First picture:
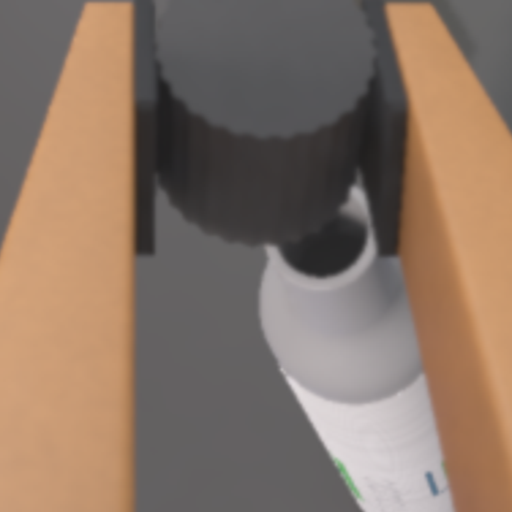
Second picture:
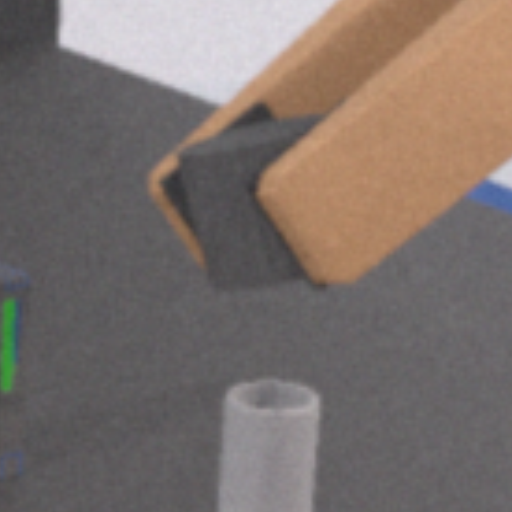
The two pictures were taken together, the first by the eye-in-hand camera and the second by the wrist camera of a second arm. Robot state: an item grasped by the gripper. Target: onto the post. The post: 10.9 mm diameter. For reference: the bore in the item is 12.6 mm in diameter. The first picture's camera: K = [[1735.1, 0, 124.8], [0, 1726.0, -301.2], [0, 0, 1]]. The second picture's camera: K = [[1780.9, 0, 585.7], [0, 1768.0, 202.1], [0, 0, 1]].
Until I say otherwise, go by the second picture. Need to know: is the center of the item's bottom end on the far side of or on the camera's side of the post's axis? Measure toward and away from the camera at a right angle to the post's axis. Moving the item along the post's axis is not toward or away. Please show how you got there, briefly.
The second picture: lower end at (288, 266), post at (272, 396)
The first picture: lower end at (254, 155), post at (320, 230)
Let g be the gap along the axis, d the offset away from the second picture's camera, and s the offset to the right in the second picture
s ≈ 0.7 mm
In the second picture it looks 14.8 mm out along the axis: 0.94 g + 0.34 d = 14.8
In the first picture it looks 7.8 mm out along the axis: 0.33 g - 0.73 d - 0.6 s = 7.8
Solving: g = 17.0 mm, d = -3.6 mm
Final answer: Camera's side
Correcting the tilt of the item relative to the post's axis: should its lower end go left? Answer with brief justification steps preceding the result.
Lower end at (288, 266)
10 mm back along its center line: (266, 182)
If it were straight, that would be at (294, 181)
The difference has a component of 27.6 px left
At about 9.07 px/mm, that's 27.6 / 9.07 = 3.0 mm
Its top leans asin(3.0 / 10) = 17° that way, so its lower end points right
Final answer: Yes
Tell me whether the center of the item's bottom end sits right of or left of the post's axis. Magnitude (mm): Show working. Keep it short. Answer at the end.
Lower end at (288, 266), post at (272, 396)
Gap along the axis ≈ 17.1 mm
Pushed straight on, it lands at (278, 407)
Its miss has a component of 6.3 px right
Scale that way ≈ 8.73 px/mm
Offset = 6.3 / 8.73 = 0.7 mm
Final answer: 0.7 mm right
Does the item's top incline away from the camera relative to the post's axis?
Yes
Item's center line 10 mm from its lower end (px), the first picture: (261, 86)
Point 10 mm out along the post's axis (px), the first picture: (306, 194)
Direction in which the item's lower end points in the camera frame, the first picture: [0.00, 0.75, 0.66]
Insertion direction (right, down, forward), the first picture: [0.22, 0.57, 0.79]
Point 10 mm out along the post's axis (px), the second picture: (278, 315)
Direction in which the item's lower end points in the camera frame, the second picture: [0.21, 0.96, 0.20]
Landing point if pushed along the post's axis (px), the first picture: (283, 219)
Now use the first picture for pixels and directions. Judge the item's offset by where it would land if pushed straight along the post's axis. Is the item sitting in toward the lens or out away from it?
out
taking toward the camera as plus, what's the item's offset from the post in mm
-2.4 mm
